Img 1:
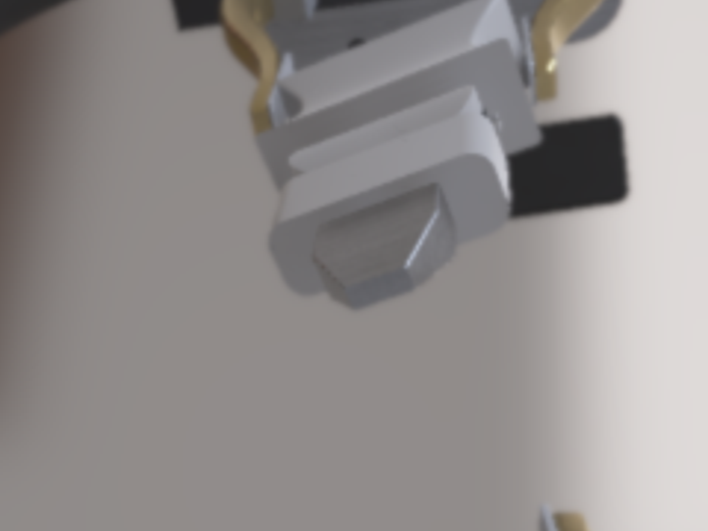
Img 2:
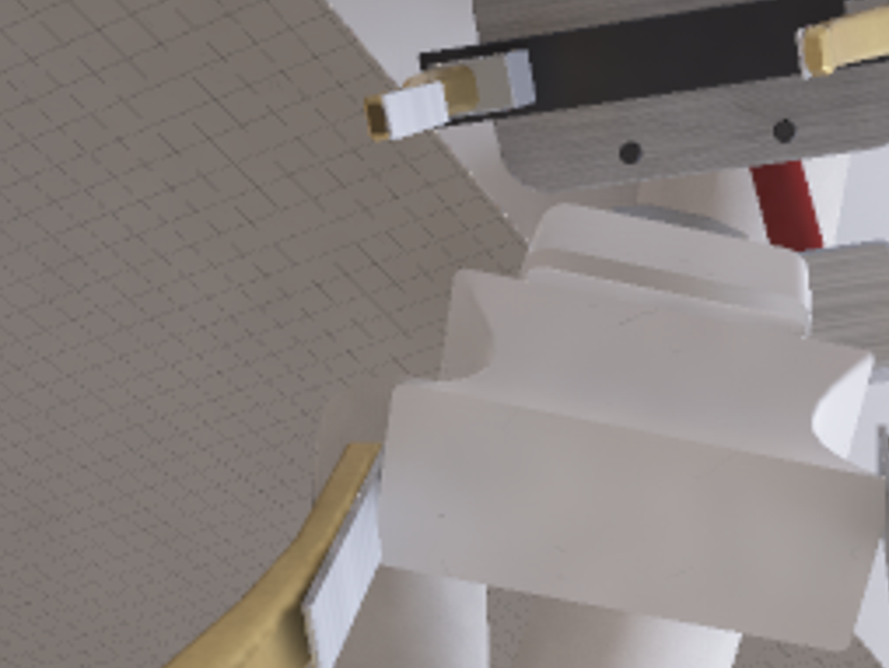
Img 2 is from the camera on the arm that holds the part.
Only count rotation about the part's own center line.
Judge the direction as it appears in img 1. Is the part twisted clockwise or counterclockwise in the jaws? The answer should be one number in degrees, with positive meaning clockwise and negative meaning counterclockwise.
-13
